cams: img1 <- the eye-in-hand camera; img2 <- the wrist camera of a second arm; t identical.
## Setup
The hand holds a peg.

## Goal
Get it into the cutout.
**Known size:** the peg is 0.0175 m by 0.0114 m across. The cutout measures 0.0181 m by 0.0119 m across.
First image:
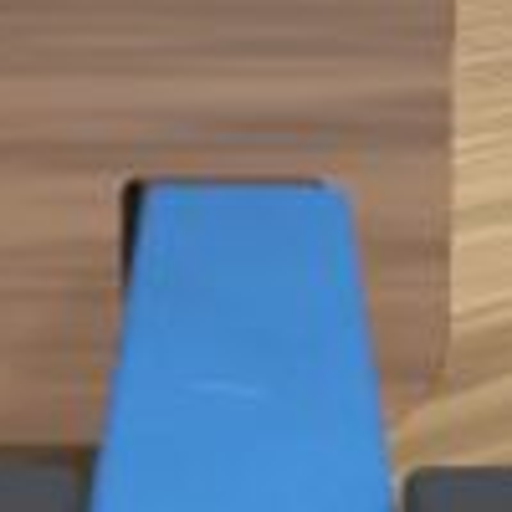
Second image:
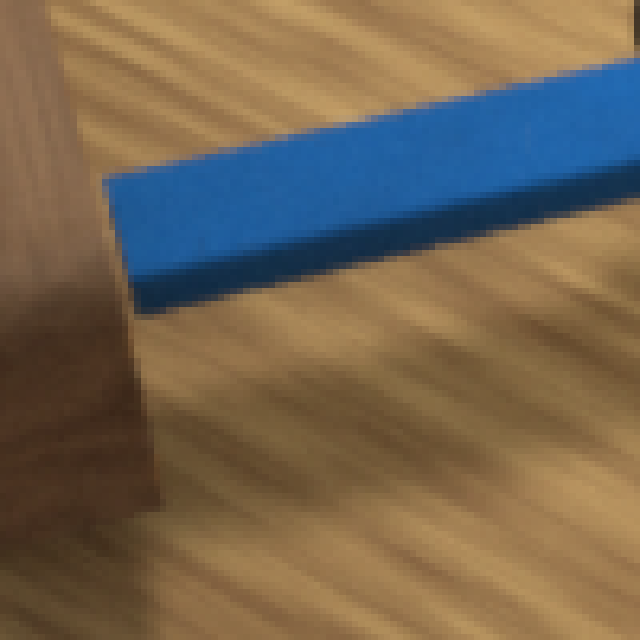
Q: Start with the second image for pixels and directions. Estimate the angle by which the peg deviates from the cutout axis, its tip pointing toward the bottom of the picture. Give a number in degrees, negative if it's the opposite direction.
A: 0
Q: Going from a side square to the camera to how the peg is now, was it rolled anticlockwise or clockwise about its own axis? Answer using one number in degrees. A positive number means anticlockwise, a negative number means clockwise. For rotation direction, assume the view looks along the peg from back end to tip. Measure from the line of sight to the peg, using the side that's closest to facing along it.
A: -32
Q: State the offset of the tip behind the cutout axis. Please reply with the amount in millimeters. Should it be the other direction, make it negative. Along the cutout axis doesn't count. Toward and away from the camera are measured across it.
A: 1
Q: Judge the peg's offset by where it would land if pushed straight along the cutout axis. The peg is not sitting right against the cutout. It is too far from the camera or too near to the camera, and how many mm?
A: Too far from the camera, by 1 mm.
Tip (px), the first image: (245, 252)
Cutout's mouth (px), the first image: (224, 245)
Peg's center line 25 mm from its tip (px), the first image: (245, 333)
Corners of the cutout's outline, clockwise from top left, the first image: (120, 176), (330, 177), (328, 313), (119, 312)
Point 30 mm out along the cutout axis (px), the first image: (221, 342)
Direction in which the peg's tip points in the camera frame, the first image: [-0.02, -0.09, 1.00]
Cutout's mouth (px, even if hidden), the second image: (104, 264)
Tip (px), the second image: (120, 248)
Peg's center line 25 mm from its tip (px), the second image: (295, 208)
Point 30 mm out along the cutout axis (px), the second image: (314, 215)
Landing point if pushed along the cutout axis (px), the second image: (101, 253)
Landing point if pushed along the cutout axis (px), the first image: (245, 244)
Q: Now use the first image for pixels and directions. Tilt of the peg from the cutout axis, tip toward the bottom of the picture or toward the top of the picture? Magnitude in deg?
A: 0°
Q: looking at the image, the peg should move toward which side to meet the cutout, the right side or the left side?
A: the left side
